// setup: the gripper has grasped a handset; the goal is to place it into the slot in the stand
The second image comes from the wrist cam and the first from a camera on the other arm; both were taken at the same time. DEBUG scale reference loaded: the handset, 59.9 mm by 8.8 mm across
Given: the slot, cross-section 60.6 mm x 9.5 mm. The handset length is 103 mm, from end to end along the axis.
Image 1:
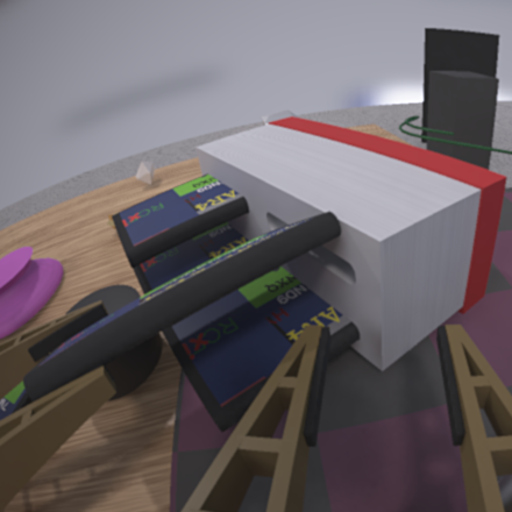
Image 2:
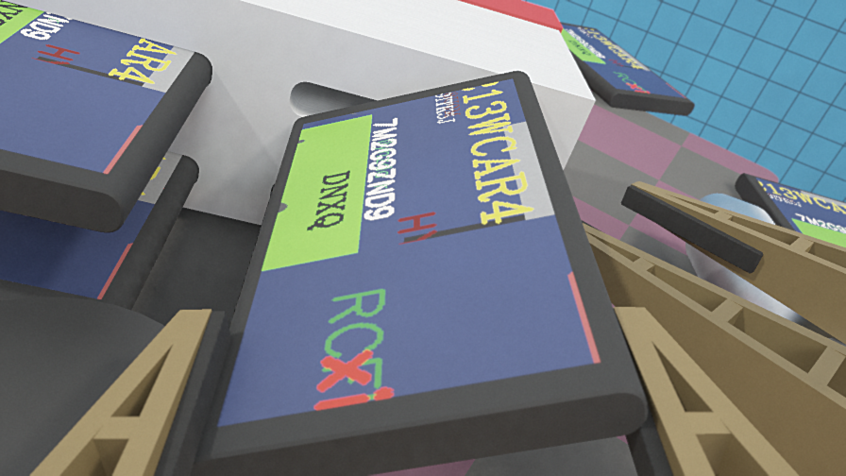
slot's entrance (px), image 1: (304, 244)
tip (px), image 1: (299, 232)
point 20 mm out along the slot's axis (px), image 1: (260, 266)
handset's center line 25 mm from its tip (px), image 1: (242, 260)
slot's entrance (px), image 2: (409, 127)
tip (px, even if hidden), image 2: (410, 109)
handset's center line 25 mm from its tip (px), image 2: (410, 157)
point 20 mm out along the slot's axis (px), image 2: (409, 165)
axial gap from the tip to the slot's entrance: 1 mm
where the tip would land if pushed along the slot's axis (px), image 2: (410, 108)
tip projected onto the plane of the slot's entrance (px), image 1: (301, 232)
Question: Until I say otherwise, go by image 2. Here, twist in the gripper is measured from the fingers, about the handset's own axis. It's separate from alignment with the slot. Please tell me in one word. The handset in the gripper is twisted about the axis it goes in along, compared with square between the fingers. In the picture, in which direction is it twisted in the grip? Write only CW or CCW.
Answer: CCW
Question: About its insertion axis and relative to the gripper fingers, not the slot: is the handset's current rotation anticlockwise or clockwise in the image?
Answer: anticlockwise
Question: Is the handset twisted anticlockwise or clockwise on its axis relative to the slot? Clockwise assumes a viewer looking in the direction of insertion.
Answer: anticlockwise
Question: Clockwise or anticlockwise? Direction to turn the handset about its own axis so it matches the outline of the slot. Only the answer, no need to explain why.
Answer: clockwise
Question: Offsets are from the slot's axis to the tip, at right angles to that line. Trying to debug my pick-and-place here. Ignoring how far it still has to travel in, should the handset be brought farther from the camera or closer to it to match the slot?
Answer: Farther
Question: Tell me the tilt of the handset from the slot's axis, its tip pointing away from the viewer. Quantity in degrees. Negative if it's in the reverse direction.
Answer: 0
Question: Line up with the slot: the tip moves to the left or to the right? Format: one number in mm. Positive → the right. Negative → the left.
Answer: 0
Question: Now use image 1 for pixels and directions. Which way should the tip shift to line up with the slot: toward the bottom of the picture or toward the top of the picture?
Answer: down
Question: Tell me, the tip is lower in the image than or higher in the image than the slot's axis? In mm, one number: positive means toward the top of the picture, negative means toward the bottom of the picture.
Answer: 5
